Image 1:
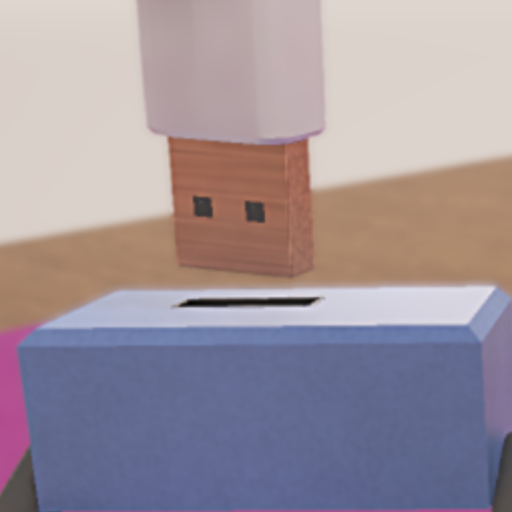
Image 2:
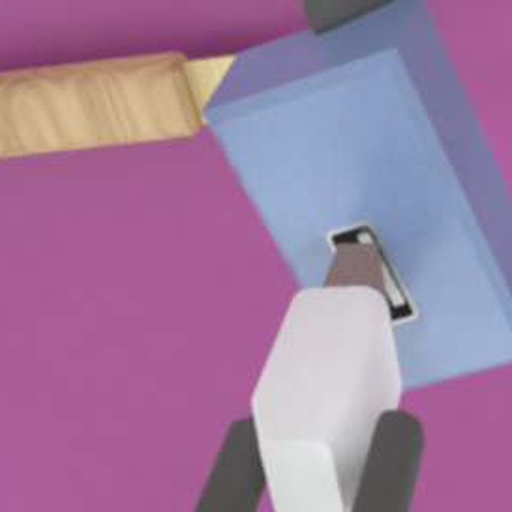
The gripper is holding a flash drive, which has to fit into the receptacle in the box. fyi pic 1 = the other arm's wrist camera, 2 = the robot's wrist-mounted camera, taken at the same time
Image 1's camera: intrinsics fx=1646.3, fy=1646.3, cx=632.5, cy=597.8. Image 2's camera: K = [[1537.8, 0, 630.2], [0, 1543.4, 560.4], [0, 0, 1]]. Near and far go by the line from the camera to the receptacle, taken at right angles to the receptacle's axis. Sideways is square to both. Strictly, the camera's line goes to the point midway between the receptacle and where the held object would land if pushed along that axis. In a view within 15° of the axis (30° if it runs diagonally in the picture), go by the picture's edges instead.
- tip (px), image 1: (246, 268)
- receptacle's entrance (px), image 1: (248, 302)
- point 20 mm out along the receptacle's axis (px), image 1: (227, 75)
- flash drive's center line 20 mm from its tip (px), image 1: (231, 38)
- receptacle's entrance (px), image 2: (373, 275)
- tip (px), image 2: (366, 291)
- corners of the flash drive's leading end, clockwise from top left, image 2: (337, 243), (377, 241), (394, 337), (355, 338)
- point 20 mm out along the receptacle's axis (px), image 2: (335, 378)
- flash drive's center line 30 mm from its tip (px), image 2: (316, 439)
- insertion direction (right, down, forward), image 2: [0.07, -0.67, 0.74]
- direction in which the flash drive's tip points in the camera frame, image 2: [0.03, -0.62, 0.79]
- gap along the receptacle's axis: 3 mm
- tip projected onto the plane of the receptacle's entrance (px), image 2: (372, 276)
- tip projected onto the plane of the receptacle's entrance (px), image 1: (249, 302)
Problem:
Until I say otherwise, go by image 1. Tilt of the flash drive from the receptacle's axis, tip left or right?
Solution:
left
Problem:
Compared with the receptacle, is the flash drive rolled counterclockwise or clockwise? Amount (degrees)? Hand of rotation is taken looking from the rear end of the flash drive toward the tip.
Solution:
clockwise, 16°
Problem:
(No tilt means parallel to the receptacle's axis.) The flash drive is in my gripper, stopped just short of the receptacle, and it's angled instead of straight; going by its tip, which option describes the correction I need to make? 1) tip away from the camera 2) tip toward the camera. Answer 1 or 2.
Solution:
2
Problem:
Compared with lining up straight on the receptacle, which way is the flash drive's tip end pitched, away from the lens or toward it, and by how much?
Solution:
Away from the lens, 4°
